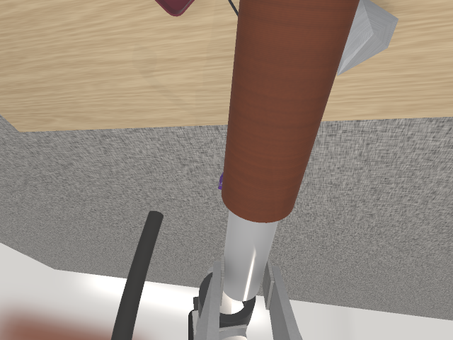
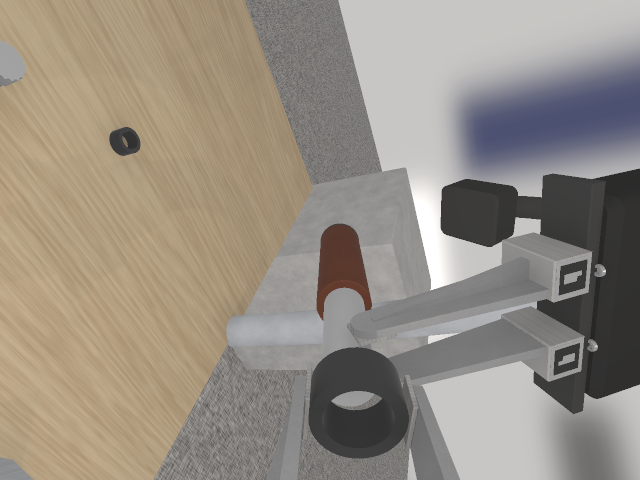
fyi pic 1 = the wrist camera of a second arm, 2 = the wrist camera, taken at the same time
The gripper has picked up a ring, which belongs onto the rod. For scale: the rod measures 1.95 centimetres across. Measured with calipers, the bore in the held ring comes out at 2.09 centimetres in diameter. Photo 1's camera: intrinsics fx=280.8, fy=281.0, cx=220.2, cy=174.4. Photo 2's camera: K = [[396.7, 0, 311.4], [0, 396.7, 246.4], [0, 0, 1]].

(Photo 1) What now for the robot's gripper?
Move the ring 5.2 mm right and 3.0 mm to the far side. Then slide it straight on.
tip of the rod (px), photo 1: (240, 282)
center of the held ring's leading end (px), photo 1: (227, 293)
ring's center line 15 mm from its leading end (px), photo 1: (225, 308)
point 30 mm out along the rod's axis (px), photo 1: (234, 311)
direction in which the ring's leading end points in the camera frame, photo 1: [0.07, -0.79, -0.61]
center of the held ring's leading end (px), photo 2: (355, 384)
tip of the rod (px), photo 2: (349, 384)
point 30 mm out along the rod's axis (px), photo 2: (354, 455)
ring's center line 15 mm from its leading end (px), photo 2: (358, 418)
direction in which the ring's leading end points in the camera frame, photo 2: [0.04, -0.34, 0.94]
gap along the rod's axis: 7.5 mm
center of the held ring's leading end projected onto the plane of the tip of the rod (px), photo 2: (353, 370)
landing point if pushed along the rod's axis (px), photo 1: (228, 285)

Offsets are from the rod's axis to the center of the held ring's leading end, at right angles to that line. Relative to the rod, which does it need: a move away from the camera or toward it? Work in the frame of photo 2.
away

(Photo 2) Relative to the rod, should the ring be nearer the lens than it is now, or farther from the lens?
Farther

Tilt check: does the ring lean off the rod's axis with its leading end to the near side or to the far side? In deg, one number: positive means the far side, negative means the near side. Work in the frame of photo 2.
0
